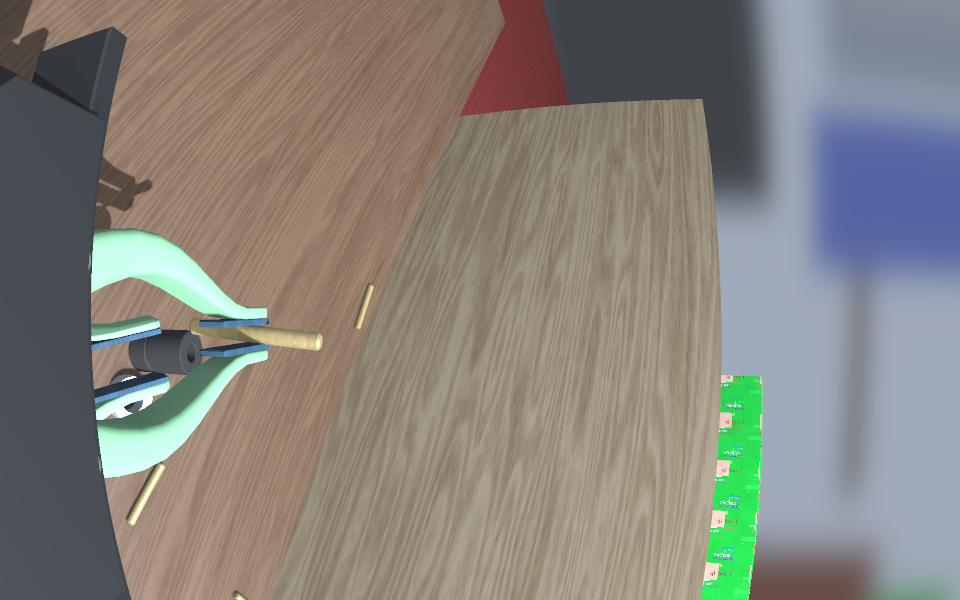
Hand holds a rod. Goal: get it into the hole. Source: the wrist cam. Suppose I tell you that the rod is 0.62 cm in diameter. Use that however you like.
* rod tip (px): (192, 325)
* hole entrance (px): (192, 352)
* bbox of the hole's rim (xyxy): [187, 344, 196, 361]
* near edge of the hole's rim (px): (187, 353)
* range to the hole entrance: 19.2 cm
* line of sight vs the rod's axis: 62°
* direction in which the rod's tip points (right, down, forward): [-0.99, -0.10, -0.09]
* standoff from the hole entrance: 0.4 mm
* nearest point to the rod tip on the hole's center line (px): (193, 353)
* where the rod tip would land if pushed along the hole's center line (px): (191, 325)

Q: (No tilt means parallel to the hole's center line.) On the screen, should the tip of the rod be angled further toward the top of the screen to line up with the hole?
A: No

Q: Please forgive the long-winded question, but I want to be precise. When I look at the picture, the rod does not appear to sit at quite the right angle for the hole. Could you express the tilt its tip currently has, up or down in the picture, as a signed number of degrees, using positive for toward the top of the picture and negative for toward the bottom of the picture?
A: +5°

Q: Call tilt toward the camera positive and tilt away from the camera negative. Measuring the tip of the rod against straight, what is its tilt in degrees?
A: +4°
